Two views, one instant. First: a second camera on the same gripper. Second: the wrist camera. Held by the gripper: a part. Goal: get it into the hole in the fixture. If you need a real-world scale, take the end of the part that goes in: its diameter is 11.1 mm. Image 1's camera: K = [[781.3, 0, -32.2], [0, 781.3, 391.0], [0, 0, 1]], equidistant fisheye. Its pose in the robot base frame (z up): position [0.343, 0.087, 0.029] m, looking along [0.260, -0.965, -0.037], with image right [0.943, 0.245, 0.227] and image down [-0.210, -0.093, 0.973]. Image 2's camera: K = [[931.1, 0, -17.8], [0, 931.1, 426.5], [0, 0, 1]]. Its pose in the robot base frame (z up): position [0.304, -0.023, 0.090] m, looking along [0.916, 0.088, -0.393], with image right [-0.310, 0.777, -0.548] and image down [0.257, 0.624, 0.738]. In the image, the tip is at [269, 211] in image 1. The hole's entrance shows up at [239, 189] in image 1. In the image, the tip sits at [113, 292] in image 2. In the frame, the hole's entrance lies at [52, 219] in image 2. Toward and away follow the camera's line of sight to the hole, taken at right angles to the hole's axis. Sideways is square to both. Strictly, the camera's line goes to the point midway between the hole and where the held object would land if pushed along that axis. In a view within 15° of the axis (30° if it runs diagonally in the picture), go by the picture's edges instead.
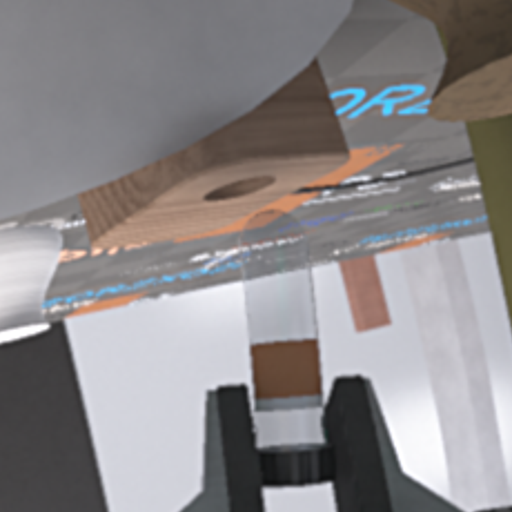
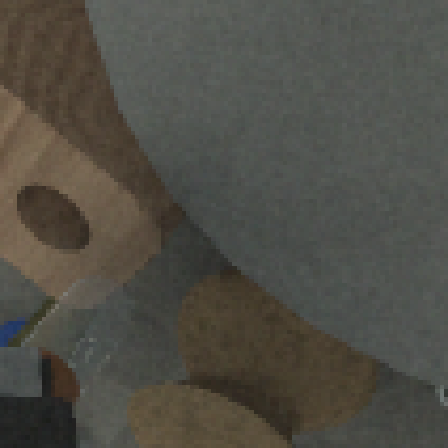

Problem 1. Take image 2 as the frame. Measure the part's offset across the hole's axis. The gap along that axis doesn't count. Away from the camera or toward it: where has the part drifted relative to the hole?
Toward it

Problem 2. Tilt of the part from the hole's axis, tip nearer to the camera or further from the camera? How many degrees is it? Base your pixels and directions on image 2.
9 deg further

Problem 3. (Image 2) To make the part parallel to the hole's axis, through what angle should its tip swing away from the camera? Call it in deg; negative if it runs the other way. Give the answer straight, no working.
-9
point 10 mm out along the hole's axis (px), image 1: [255, 242]
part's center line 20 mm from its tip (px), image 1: [283, 338]
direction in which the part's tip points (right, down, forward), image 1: [-0.07, -1.00, 0.02]
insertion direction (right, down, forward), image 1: [-0.23, -0.97, 0.04]
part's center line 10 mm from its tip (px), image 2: [81, 331]
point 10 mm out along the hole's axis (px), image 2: [19, 260]
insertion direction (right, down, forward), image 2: [0.55, -0.74, 0.39]
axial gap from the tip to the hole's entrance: 7.8 mm
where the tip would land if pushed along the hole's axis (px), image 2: [138, 258]
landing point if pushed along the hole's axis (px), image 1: [255, 164]
